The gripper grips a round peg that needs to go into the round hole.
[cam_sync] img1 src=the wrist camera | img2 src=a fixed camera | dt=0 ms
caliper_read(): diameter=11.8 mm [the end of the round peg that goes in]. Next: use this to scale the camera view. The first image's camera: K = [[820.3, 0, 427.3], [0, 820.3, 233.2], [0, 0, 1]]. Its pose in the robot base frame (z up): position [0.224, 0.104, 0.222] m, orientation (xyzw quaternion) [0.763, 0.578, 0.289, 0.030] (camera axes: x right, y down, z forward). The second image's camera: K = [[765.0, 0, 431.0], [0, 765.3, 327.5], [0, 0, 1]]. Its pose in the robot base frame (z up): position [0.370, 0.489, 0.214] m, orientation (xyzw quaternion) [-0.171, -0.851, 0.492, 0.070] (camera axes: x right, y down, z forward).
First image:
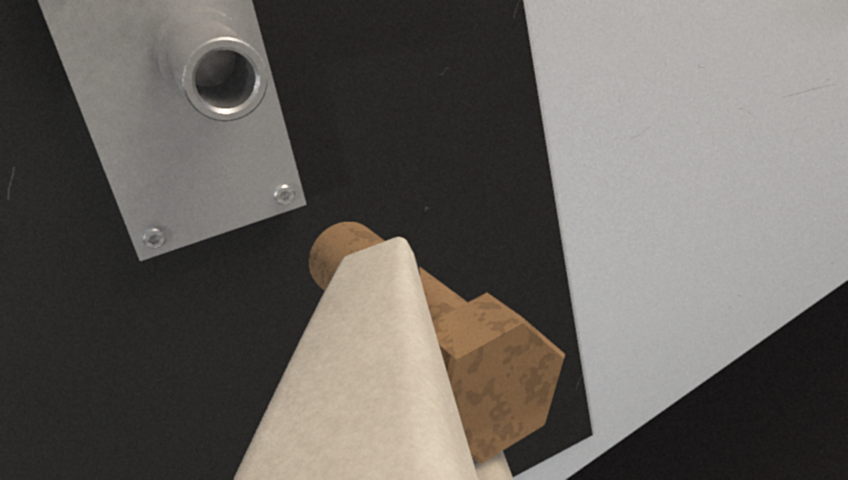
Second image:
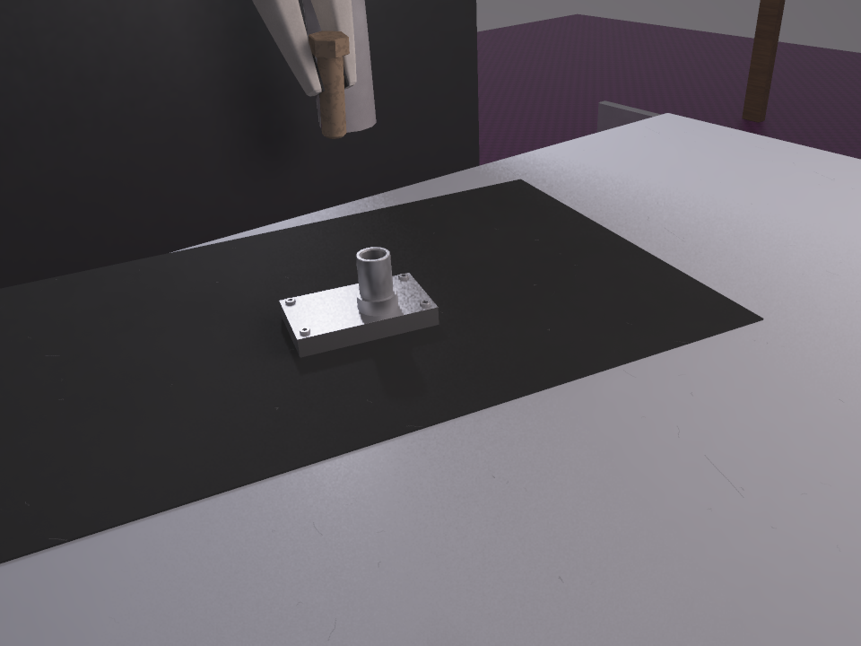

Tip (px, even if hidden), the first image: (340, 253)
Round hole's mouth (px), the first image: (226, 80)
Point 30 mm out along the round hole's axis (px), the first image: (258, 116)
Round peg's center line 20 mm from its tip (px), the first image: (396, 302)
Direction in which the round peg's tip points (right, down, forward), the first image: [-0.48, -0.32, 0.82]
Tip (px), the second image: (334, 135)
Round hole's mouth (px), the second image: (372, 253)
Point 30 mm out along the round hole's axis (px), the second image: (367, 200)
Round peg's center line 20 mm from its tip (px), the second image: (331, 94)
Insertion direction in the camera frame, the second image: [0.05, 0.86, 0.51]
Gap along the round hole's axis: 66.2 mm
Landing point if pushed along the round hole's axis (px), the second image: (348, 259)
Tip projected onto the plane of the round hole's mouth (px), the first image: (247, 136)
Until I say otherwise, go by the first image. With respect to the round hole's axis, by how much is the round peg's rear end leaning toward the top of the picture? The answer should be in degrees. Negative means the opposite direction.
3
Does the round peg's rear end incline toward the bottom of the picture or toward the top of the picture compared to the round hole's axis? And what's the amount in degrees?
3° up
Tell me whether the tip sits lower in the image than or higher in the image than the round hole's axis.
Lower
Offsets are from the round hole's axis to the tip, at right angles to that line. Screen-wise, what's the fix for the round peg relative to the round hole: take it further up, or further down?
Take it further up on the screen.
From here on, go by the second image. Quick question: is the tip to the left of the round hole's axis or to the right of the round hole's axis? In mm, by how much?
13.0 mm left
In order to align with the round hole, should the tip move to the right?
Yes
